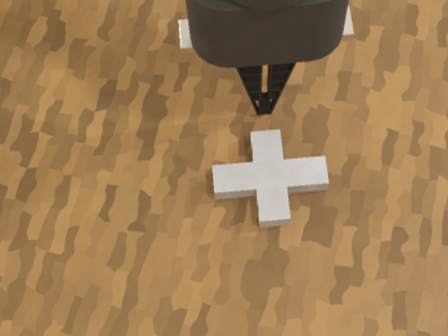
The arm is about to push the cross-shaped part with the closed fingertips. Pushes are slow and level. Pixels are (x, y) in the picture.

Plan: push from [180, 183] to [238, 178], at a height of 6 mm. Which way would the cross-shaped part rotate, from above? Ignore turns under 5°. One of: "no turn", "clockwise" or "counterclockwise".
no turn
